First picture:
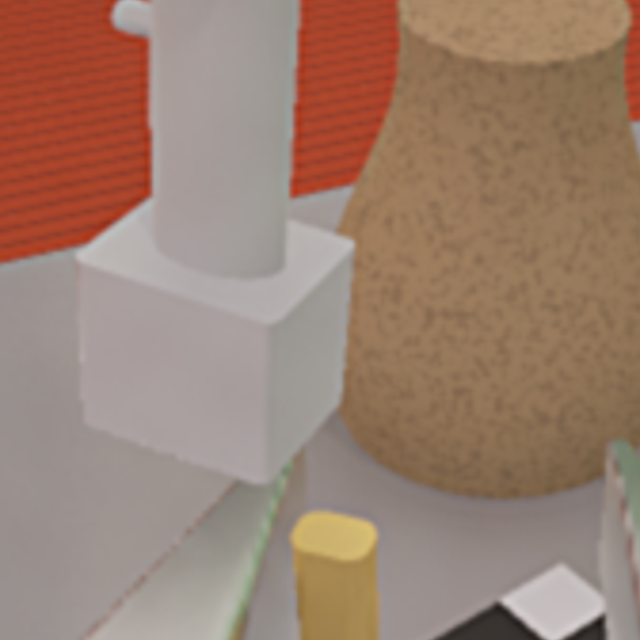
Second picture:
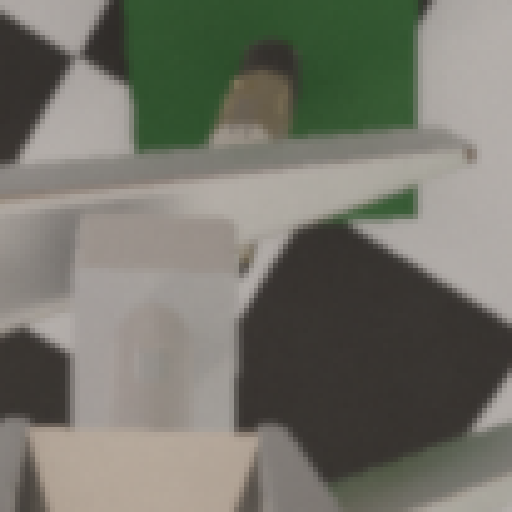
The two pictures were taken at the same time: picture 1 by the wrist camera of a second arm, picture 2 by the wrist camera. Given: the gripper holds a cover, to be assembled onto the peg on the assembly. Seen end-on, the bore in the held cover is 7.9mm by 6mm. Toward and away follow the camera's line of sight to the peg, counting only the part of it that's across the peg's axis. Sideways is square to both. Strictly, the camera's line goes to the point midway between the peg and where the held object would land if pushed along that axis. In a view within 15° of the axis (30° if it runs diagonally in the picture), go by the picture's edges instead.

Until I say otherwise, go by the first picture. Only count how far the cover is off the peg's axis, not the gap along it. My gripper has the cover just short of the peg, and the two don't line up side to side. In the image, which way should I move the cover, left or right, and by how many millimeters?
Right, 9.3 mm
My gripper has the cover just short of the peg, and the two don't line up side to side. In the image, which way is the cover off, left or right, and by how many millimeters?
Left, 9.3 mm
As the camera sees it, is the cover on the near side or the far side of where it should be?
the far side
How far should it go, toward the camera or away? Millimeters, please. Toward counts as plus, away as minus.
+4.3 mm
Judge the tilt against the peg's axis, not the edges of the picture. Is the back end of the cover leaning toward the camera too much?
No
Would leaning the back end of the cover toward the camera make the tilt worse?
No
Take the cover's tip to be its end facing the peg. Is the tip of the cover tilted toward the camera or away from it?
toward
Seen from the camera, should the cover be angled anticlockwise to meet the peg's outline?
Yes
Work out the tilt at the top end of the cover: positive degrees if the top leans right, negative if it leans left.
+6°
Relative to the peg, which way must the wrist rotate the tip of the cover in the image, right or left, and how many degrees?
Right, 6 degrees
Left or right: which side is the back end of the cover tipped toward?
Right
